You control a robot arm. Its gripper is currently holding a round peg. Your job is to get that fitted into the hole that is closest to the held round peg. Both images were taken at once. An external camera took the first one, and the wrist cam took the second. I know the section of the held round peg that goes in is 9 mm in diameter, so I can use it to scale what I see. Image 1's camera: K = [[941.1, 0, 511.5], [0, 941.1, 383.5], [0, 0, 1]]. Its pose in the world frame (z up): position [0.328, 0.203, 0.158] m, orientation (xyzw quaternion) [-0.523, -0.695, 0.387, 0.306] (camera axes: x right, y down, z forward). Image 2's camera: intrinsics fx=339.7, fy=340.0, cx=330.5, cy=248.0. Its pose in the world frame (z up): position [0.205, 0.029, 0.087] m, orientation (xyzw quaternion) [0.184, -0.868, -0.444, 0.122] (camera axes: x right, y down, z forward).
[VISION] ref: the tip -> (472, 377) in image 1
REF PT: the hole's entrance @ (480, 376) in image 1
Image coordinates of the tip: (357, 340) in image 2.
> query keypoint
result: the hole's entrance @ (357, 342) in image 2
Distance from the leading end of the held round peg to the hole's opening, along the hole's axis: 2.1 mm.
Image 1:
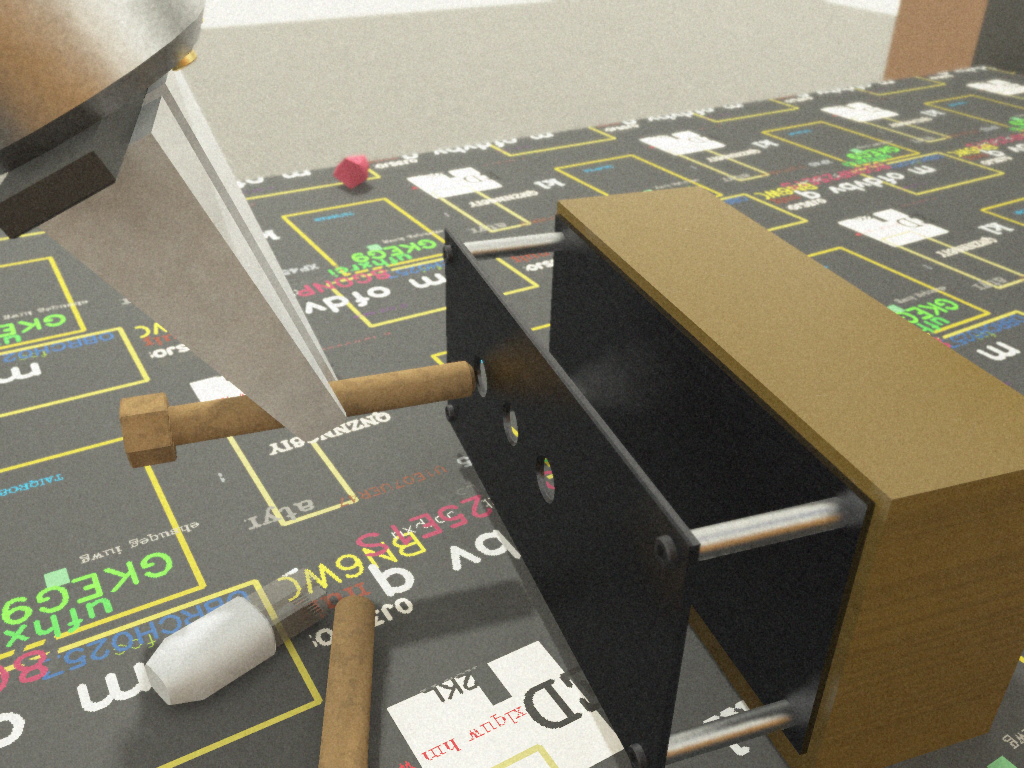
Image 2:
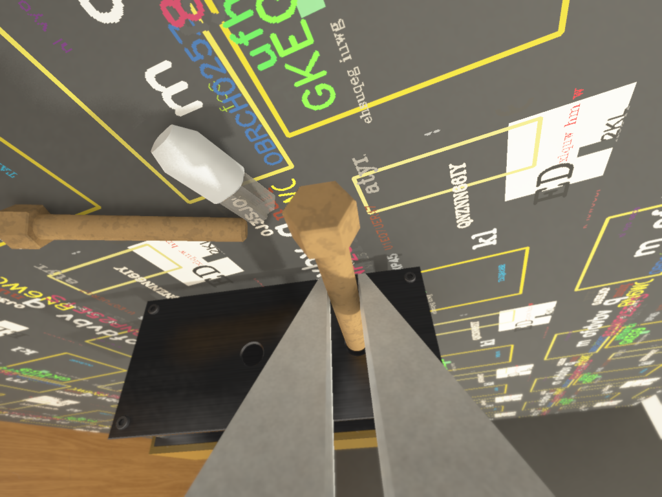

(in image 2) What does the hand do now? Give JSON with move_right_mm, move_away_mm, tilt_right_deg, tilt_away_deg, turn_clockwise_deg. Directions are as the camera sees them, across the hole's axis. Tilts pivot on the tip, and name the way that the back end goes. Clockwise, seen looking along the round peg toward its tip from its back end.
{"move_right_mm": -0.1, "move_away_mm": -0.1, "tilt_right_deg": 0, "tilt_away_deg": 0, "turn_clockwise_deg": 0}
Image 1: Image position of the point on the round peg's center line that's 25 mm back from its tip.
(372, 394)
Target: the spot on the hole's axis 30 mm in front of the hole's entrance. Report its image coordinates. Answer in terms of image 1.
(360, 395)
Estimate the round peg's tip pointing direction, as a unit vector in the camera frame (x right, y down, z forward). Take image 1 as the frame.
[0.94, -0.16, 0.29]
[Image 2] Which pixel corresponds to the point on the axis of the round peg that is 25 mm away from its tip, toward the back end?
(349, 315)
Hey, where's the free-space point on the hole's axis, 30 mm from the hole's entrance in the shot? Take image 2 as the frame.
(348, 312)
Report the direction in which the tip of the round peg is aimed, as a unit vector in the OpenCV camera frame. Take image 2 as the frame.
[0.16, 0.57, 0.81]
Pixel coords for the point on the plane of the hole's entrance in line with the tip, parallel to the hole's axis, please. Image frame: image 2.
(357, 342)
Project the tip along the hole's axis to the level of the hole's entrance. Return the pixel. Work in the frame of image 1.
(480, 376)
